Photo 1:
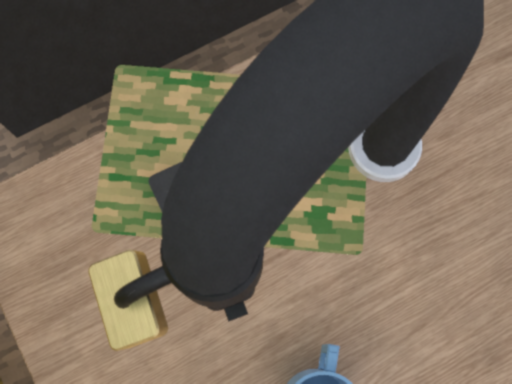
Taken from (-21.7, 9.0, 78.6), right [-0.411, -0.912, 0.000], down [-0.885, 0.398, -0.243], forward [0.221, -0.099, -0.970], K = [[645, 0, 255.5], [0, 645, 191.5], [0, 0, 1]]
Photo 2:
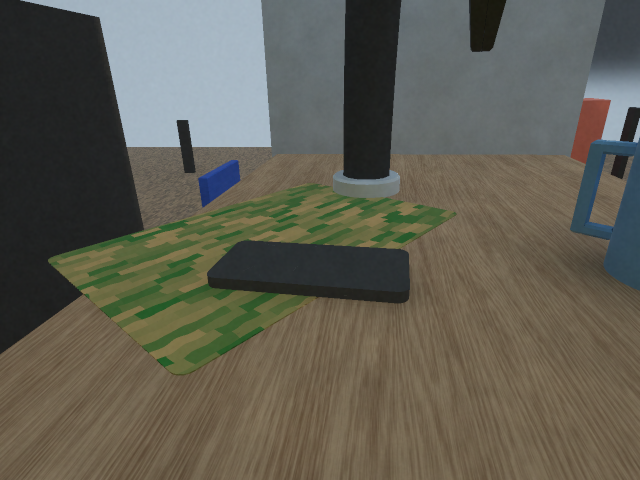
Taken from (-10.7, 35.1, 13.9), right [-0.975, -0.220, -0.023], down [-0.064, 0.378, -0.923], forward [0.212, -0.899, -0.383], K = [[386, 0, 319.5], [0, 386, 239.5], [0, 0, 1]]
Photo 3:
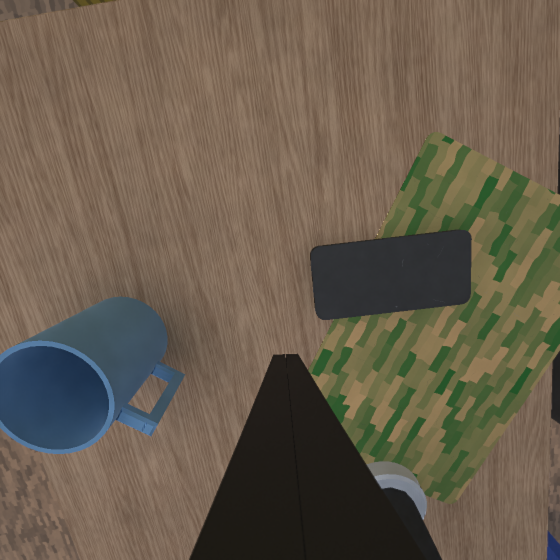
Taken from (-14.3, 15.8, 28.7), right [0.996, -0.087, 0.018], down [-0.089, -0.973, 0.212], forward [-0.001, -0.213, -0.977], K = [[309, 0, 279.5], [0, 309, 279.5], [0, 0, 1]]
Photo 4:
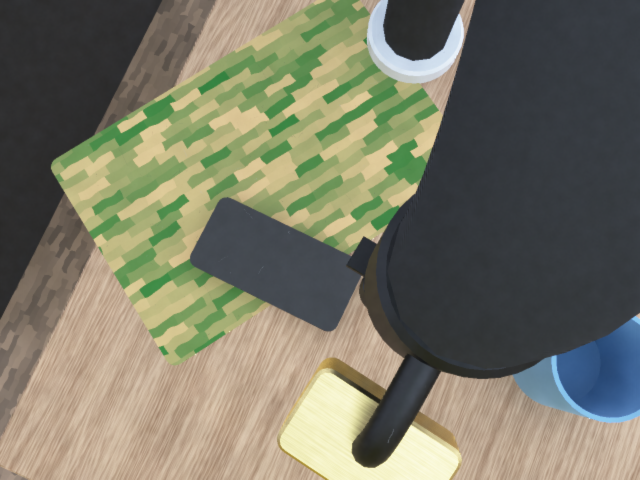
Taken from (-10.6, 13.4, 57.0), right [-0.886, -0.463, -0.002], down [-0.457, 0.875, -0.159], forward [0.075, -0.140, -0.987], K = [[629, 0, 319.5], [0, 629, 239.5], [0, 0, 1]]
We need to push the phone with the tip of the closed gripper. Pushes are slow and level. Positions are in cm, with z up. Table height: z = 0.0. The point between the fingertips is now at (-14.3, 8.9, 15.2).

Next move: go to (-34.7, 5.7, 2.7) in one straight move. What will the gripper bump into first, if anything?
The mug
